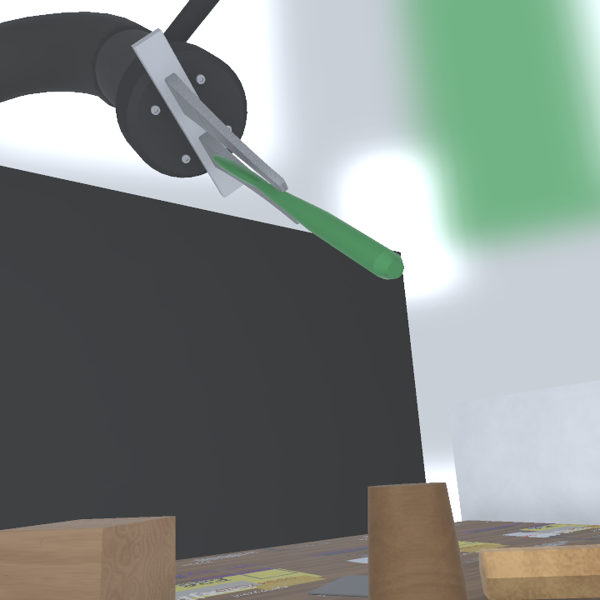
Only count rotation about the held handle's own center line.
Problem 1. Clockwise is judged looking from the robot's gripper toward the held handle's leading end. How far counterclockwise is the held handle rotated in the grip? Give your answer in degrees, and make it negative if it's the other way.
-30
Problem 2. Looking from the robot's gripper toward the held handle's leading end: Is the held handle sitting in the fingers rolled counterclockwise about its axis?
no
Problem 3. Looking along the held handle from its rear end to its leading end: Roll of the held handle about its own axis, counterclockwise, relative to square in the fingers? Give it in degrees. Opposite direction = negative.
-30
